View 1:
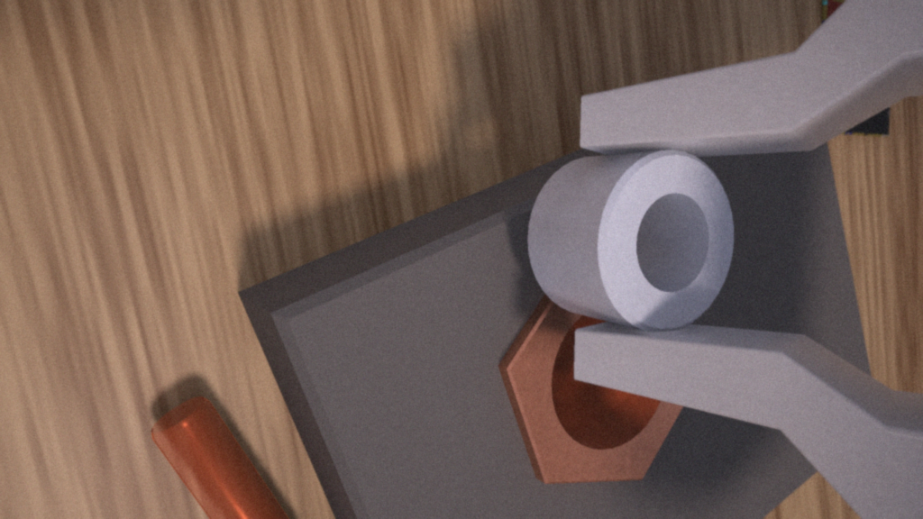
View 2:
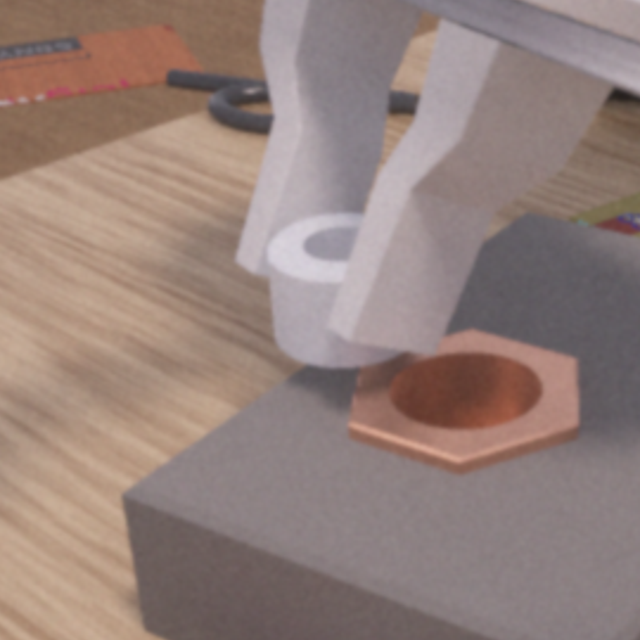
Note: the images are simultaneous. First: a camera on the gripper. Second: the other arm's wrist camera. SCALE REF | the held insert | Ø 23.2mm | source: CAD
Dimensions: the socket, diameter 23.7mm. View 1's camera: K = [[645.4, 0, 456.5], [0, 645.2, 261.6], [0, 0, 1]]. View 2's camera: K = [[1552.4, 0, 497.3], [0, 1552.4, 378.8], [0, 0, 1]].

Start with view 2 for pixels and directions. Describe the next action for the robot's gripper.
Shift the held insert 17.9 mm right and 14.9 mm towards the camera. Then slide it straight in.
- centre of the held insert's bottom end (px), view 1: (593, 236)
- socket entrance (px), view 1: (612, 375)
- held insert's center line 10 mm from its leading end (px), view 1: (642, 240)
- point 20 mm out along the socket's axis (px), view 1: (715, 409)
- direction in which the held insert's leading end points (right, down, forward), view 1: [-0.46, -0.09, 0.88]
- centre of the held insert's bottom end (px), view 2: (347, 330)
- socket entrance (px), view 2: (466, 389)
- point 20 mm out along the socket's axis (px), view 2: (462, 272)
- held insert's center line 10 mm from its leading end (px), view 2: (344, 274)
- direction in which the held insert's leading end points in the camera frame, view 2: [0.01, 0.85, 0.52]
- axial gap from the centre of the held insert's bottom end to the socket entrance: 3.4 mm
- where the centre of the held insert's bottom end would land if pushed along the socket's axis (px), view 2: (349, 349)
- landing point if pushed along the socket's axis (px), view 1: (579, 235)
